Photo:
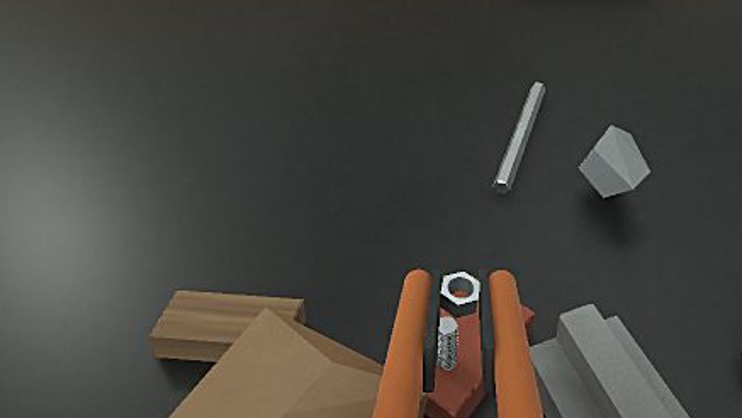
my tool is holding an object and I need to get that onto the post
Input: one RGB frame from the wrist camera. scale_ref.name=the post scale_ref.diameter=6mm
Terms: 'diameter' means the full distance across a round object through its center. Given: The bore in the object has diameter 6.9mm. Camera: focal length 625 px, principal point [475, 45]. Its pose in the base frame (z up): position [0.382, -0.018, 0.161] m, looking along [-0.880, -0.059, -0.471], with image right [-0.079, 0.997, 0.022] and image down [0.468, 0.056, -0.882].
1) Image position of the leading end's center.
[458, 301]

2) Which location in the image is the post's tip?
[446, 325]

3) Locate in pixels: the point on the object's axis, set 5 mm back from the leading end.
[460, 287]

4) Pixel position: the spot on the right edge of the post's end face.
[457, 325]

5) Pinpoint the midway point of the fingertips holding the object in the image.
[460, 287]

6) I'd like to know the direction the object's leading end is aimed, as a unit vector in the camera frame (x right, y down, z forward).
[-0.12, 0.89, 0.44]

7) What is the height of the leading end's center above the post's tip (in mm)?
12 mm

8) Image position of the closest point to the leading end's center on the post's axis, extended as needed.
[446, 294]

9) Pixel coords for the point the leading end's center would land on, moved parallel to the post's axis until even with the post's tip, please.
[458, 332]

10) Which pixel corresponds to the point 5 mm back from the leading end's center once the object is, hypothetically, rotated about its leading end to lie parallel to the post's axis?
[458, 288]

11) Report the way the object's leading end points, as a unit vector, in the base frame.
[0.04, -0.10, -0.99]

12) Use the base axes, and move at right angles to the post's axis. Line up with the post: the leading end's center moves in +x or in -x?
-x

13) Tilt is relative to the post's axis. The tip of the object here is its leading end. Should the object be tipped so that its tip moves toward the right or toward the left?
Its tip should move toward the right.

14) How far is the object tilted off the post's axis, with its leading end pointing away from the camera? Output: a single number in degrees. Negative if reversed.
-1.7

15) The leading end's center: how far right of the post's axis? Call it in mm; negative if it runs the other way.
3

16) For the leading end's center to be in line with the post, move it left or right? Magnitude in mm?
left, 3 mm

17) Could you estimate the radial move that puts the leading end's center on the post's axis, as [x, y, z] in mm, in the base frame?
[-1.9, -3.4, 0.0]

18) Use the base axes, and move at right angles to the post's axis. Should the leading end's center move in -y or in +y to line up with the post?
-y

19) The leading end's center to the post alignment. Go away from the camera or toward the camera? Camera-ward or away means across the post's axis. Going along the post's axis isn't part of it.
away
